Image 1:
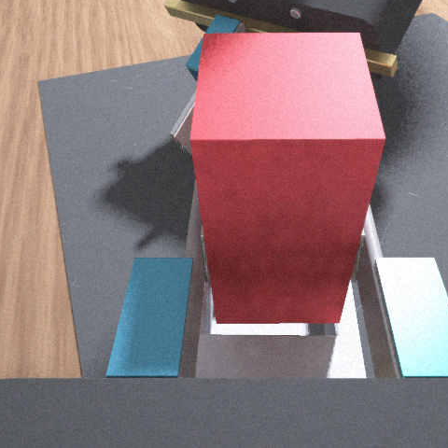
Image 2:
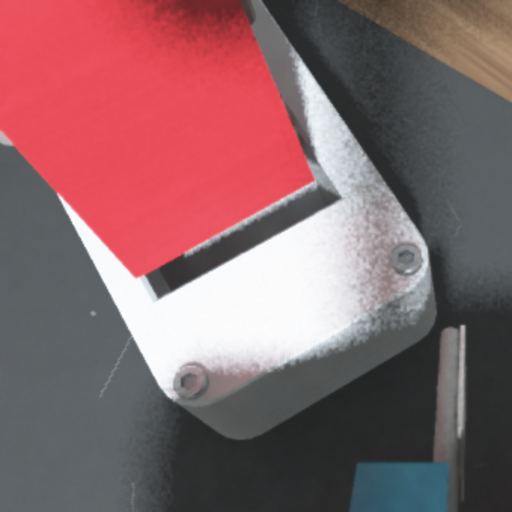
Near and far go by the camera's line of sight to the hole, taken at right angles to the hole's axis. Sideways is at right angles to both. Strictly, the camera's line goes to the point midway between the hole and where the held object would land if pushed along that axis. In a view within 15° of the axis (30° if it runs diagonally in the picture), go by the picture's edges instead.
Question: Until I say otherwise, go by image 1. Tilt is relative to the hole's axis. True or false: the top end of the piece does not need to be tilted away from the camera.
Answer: False
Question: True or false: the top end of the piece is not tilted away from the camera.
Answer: True
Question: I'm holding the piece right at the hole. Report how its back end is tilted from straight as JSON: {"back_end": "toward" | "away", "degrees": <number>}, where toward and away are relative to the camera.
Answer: {"back_end": "toward", "degrees": 8}
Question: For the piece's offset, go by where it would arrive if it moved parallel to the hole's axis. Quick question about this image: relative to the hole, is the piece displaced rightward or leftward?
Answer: It's displaced rightward.
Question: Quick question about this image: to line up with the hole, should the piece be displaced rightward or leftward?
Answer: It should be displaced leftward.
